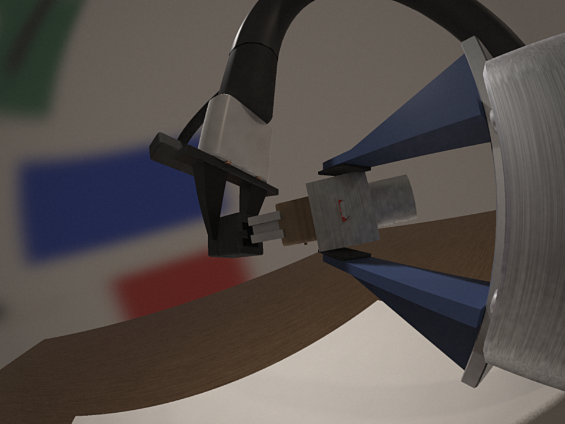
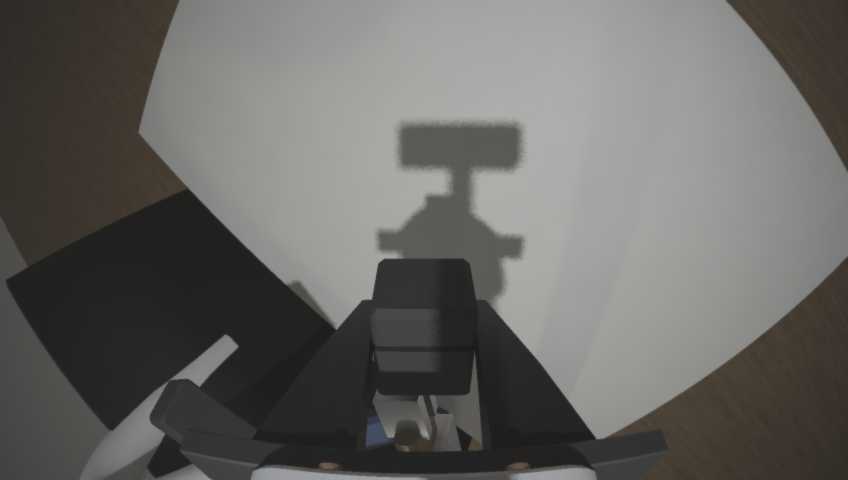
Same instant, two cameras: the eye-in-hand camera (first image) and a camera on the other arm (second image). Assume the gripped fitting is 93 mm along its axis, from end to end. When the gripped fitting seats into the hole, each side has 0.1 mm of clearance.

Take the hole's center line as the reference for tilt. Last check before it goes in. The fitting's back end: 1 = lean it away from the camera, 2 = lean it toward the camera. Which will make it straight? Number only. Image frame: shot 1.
2
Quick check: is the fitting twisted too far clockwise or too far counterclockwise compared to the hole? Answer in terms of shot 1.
counterclockwise
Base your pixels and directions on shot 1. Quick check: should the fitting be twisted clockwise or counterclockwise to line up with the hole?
clockwise
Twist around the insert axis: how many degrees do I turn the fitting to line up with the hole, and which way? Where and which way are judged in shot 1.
11°, clockwise
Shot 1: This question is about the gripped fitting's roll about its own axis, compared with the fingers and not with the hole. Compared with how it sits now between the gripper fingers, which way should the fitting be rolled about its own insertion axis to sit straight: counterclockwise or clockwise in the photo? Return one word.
counterclockwise
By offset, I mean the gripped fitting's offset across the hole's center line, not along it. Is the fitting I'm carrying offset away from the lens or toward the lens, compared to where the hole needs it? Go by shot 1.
It's offset toward the lens.
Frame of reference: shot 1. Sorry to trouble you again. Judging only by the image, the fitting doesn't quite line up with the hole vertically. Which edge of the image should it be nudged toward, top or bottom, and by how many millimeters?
Bottom, 2.2 mm
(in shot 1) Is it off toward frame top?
Yes
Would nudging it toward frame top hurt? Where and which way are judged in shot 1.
Yes
